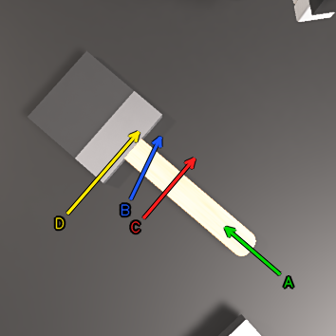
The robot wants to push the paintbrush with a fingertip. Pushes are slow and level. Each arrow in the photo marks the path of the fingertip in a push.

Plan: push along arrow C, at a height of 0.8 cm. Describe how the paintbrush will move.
It slides, and turns counterclockwise by about 30° (seen from above).
